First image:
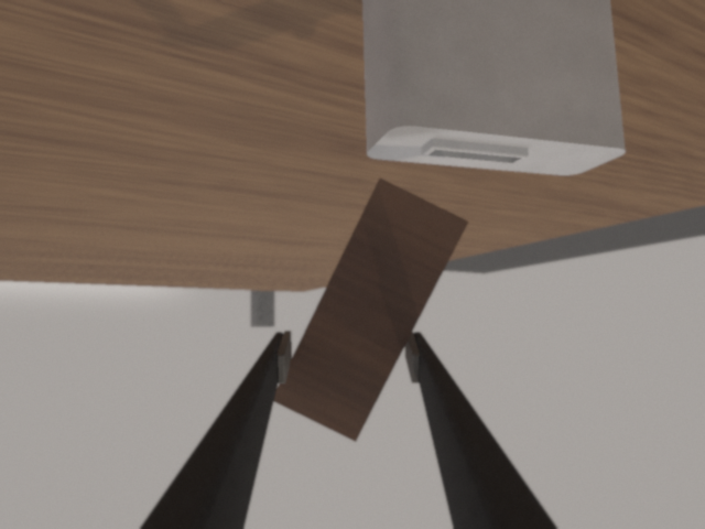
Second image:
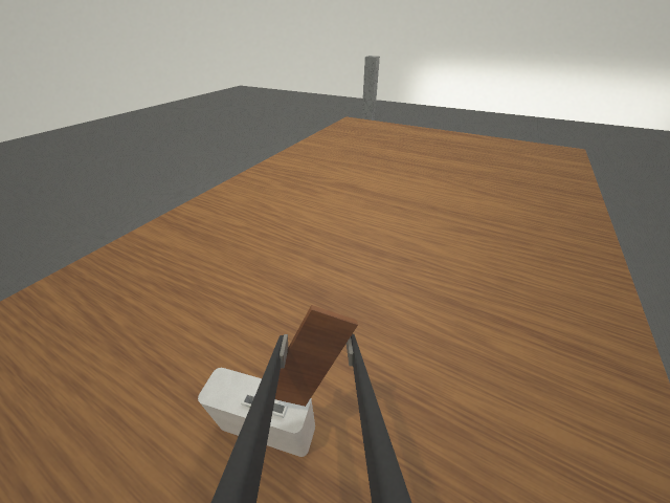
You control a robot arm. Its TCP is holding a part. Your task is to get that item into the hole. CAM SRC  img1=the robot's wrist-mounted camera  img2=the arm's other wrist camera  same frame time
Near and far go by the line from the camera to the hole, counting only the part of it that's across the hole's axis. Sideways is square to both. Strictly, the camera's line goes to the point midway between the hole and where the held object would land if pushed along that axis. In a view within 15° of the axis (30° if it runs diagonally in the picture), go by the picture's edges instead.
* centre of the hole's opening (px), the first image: (475, 156)
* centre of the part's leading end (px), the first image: (423, 199)
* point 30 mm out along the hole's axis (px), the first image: (480, 250)
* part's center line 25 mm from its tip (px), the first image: (387, 272)
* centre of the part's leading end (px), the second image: (285, 398)
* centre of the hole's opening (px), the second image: (264, 404)
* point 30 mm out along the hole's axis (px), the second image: (256, 385)
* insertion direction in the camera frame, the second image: [0.01, 0.75, 0.66]
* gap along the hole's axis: 14.4 mm
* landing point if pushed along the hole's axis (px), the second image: (287, 407)
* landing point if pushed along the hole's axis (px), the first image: (421, 154)

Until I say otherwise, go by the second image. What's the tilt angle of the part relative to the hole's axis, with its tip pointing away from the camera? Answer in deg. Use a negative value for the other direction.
-1

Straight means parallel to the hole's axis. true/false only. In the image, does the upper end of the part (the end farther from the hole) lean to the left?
false

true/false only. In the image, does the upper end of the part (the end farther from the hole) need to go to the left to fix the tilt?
true

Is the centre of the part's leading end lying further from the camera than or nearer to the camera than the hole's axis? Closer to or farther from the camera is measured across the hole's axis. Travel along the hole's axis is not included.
nearer

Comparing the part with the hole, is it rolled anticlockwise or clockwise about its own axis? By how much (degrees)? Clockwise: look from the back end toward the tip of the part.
18° anticlockwise

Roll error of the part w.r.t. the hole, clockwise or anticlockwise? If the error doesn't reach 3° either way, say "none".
anticlockwise

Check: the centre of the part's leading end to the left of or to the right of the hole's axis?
right

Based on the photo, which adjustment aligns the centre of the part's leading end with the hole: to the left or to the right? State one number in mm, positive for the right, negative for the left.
-14.2
